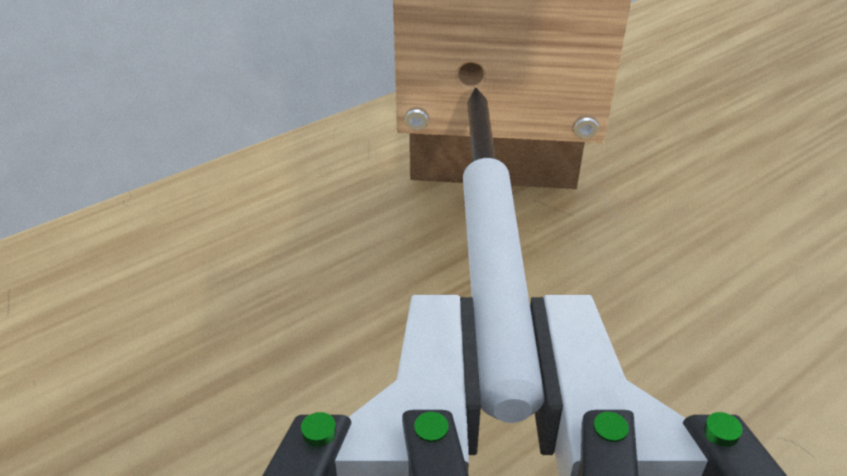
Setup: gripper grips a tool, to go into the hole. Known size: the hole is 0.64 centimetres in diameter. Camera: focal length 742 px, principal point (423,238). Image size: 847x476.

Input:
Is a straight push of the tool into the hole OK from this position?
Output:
No. Swing the tool's tail end 5° left and 3° farther from the camera, pivoting on its tip. Shift the tool 1.5 mm left and 2.2 mm closer to the camera. Then push it straight in.
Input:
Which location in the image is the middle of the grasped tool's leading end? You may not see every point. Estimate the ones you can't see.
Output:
(475,88)
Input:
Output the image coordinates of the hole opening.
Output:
(470,75)
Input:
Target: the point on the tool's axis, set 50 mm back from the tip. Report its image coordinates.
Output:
(489,210)
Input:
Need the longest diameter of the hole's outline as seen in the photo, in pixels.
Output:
26 px
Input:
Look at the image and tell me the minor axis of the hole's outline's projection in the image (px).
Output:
23 px
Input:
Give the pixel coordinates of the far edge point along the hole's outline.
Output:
(469,86)
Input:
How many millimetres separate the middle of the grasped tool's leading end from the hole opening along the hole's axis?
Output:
2.4 mm
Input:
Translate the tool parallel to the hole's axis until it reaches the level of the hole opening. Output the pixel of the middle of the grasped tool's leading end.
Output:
(476,83)
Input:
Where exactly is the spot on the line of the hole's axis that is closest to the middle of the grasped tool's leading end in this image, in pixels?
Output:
(470,80)
